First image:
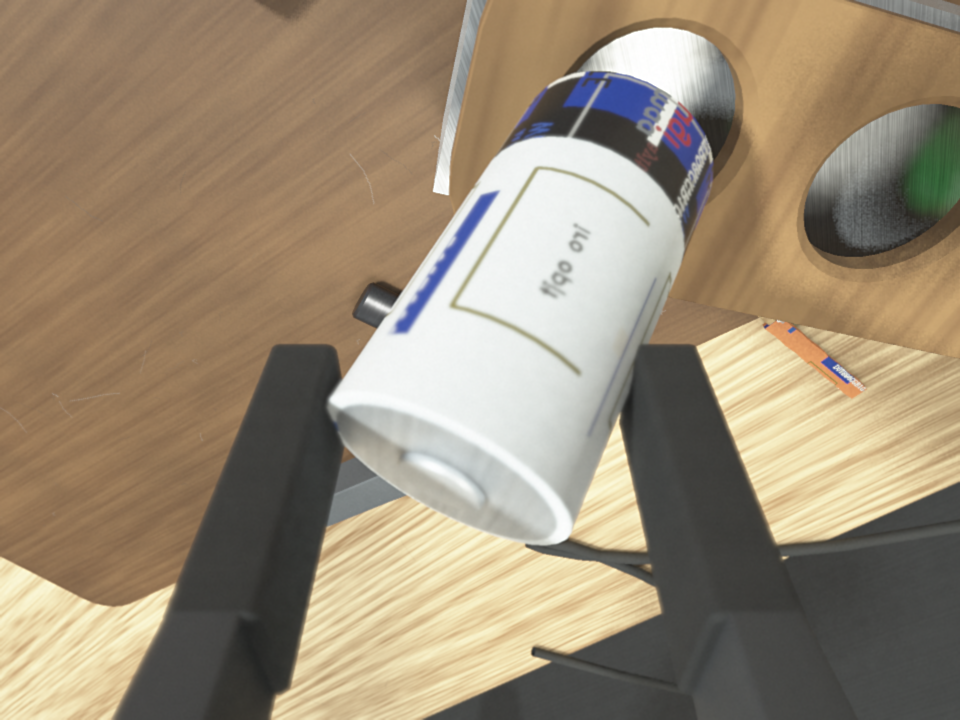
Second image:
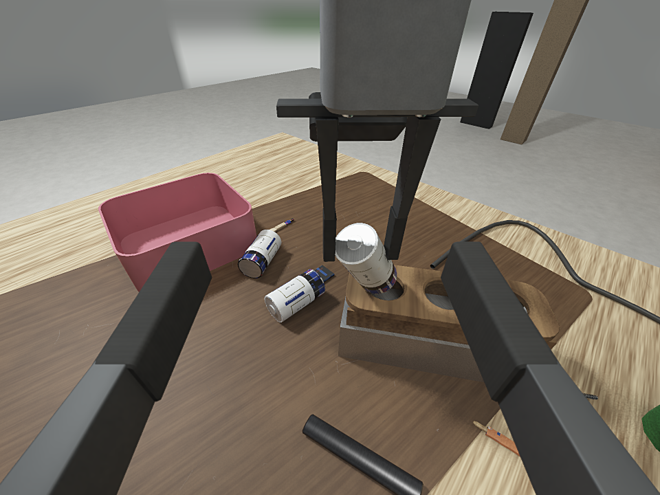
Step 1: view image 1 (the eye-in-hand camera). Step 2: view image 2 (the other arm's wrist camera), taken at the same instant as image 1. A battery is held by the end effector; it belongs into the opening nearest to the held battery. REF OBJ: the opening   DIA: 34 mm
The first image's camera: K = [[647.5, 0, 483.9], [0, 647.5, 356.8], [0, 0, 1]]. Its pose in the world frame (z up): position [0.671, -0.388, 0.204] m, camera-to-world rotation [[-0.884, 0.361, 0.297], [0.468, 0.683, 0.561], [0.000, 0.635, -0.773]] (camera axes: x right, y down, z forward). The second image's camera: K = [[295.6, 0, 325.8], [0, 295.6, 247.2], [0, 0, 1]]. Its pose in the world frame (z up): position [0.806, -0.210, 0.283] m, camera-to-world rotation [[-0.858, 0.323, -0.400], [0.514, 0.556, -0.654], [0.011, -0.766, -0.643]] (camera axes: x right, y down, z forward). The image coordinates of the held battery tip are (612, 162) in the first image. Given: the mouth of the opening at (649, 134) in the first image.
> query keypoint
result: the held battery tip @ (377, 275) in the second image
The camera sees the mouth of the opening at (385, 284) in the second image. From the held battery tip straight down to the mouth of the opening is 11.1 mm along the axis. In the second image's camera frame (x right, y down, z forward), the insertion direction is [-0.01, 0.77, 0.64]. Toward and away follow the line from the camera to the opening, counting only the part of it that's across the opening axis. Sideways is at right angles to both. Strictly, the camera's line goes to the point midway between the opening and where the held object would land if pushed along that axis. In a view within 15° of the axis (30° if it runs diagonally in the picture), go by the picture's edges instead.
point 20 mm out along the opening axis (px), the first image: (674, 182)
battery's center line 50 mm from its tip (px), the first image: (482, 404)
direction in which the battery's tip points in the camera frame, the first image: [0.43, -0.77, 0.47]
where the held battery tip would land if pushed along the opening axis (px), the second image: (376, 284)
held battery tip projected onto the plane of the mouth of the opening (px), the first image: (602, 137)
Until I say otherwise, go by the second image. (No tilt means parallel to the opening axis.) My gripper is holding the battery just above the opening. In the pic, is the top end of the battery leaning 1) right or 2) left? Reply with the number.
2
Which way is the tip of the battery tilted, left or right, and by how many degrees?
Right, 18.2 degrees
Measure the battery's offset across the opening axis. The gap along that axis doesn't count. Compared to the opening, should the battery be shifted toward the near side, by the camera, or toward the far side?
Toward the far side, 3.1 mm.
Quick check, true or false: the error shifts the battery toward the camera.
True
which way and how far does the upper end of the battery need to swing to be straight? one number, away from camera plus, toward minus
+25.9°
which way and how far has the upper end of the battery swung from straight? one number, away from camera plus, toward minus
-25.9°
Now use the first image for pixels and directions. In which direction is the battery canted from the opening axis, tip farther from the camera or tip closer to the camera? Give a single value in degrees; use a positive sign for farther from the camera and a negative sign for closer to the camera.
-2.3
